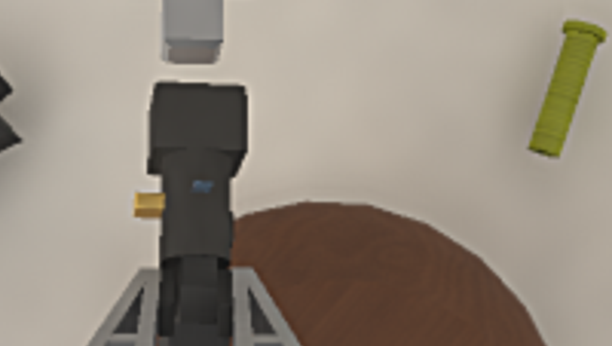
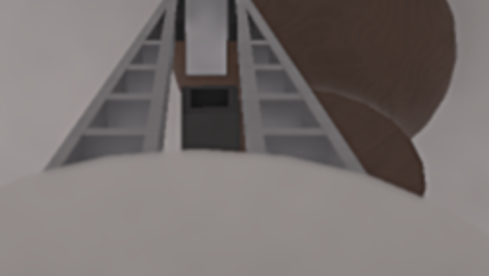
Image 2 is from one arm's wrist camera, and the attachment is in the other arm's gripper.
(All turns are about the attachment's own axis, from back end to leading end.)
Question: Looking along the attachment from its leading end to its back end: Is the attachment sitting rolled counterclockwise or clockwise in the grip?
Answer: Counterclockwise
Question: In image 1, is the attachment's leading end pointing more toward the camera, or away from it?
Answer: Away
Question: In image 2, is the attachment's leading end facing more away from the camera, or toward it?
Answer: Toward
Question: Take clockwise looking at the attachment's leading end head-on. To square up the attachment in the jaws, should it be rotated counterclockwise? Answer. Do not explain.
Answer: No
